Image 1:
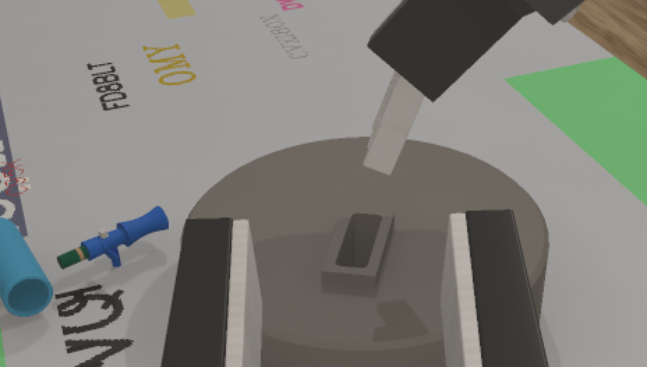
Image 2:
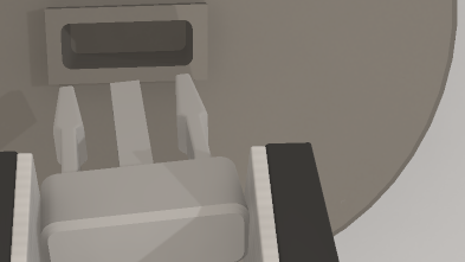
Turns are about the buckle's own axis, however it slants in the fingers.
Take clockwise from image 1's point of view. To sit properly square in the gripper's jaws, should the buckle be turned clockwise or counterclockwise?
Clockwise
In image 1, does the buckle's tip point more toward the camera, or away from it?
Away
